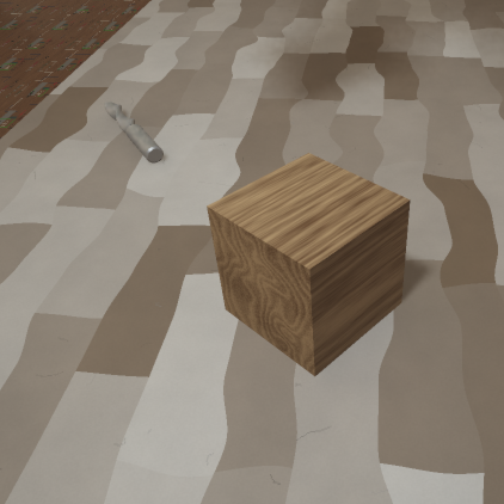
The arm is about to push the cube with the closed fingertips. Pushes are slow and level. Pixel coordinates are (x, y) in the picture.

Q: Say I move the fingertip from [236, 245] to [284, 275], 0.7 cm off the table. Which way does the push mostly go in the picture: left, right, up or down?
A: right

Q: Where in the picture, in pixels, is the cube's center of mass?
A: [311, 258]

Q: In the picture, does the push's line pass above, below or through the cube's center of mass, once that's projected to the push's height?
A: Through it

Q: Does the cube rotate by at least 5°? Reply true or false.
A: false
